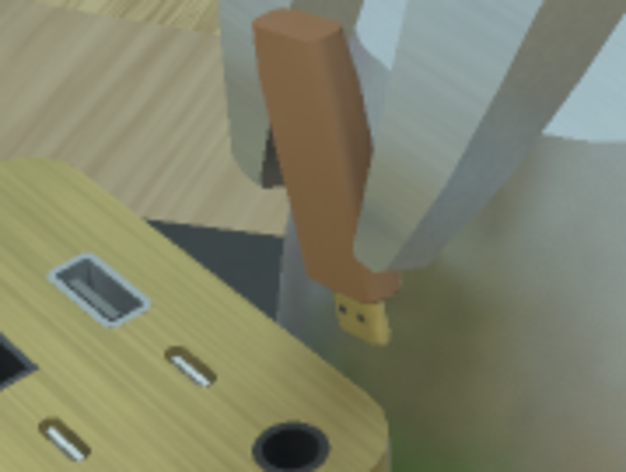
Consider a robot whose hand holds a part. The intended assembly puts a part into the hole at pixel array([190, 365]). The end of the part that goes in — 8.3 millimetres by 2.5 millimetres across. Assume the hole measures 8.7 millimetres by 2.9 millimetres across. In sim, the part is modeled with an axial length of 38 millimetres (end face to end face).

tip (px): (365, 333)
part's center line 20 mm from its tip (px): (331, 180)
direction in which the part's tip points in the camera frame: [0.21, 0.77, 0.60]
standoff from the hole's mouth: 1.1 mm
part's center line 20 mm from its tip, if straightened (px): (358, 195)
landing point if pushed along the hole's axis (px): (366, 340)
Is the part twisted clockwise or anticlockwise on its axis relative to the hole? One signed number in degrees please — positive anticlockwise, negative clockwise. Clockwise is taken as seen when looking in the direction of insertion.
-1
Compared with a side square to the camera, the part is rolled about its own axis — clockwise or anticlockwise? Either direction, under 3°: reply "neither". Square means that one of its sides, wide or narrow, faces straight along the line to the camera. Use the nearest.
anticlockwise
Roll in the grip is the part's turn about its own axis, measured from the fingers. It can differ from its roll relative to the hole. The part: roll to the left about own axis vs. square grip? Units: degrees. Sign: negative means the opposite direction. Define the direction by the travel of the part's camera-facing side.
0
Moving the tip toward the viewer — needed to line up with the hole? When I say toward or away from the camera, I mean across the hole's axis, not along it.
yes
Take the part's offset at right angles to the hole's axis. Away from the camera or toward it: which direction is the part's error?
Away from the camera.
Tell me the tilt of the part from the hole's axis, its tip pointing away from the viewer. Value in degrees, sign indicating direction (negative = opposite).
-12
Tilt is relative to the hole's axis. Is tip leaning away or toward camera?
toward
